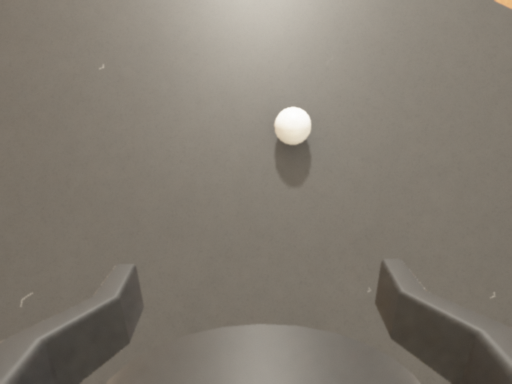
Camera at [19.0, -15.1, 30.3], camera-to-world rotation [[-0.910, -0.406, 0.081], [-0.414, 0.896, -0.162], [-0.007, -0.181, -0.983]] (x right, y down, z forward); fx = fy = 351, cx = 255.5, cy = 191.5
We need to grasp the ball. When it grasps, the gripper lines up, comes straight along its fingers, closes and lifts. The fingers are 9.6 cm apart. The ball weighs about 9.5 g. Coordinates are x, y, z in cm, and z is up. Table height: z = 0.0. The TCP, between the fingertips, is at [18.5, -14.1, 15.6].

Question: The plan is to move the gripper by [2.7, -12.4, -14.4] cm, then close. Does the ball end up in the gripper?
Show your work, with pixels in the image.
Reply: Open fingertips: [234, 126] and [344, 124]
Their height above the table: 1.3 cm
Way in: clear.
The fingers overlap it by 1.9 cm from their tips.
Width at the pads: 3.0 cm
Once gripped, the pads press on it head-on.
Weight: about 9.5 g
Center of mass: [292, 126]
The pads can hold that.
Answer: Yes
